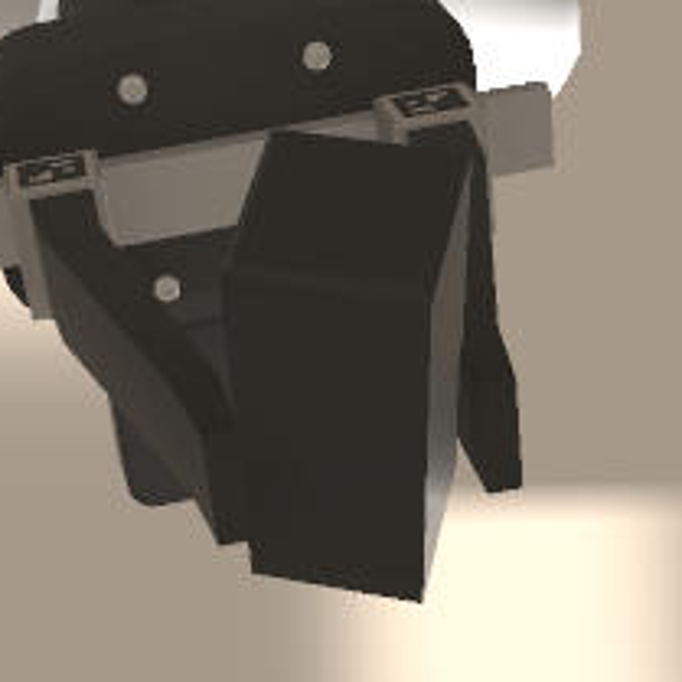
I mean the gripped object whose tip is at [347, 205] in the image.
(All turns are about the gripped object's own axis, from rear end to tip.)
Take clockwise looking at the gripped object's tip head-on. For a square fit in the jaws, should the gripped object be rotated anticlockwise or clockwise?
Anticlockwise
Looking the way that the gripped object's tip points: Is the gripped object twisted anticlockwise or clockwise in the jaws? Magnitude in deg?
Anticlockwise, 25°
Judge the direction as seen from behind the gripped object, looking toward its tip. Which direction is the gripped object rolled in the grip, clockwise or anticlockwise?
Anticlockwise
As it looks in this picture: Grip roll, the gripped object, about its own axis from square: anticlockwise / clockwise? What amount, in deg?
Clockwise, 25°
